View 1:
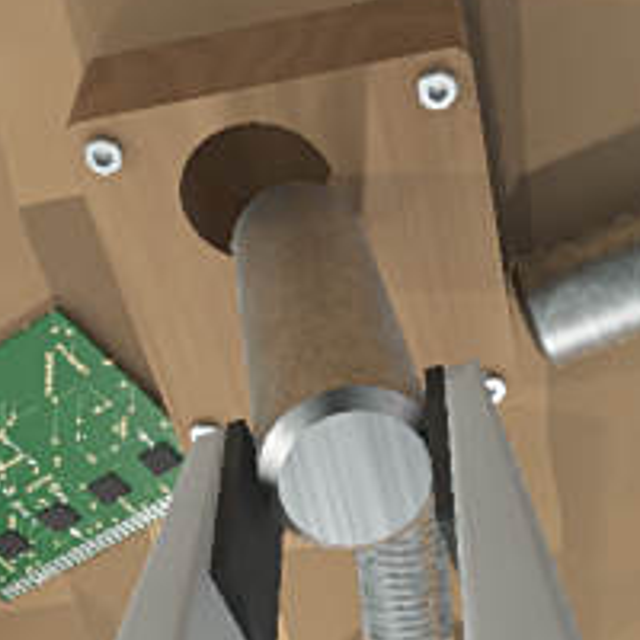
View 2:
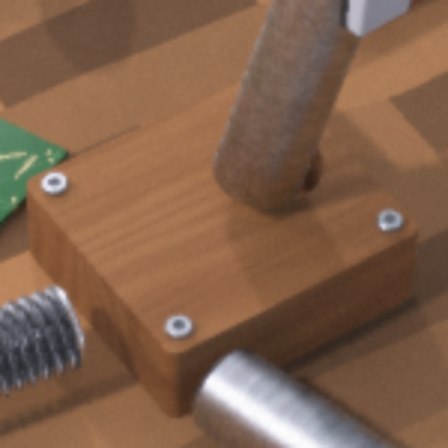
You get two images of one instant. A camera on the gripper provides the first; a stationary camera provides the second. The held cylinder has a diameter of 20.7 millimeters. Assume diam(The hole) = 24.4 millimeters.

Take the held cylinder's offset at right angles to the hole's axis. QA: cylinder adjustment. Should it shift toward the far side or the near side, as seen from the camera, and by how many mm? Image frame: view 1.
Near side, 6.1 mm

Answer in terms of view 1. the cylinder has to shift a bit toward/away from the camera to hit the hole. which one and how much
toward, 6.1 mm

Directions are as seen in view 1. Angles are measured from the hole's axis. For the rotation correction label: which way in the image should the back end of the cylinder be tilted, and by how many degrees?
Left, 5°

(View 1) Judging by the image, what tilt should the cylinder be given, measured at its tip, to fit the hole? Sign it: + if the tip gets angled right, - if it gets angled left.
5°

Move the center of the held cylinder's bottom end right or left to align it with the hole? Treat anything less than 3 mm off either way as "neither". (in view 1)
left

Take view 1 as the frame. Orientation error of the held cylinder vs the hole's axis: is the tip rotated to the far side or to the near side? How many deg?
far side, 13 degrees
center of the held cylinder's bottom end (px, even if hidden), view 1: (297, 241)
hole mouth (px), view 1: (258, 194)
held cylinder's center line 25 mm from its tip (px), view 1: (312, 302)
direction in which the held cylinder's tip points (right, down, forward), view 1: [-0.12, -0.50, 0.86]
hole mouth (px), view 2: (270, 164)
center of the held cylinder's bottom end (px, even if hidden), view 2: (254, 180)
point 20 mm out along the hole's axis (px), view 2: (273, 102)
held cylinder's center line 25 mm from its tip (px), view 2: (283, 106)
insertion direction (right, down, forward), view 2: [-0.06, 0.66, 0.75]
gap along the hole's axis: 3.1 mm
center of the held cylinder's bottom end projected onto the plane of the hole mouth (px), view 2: (254, 190)
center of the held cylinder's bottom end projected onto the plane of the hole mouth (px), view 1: (298, 231)
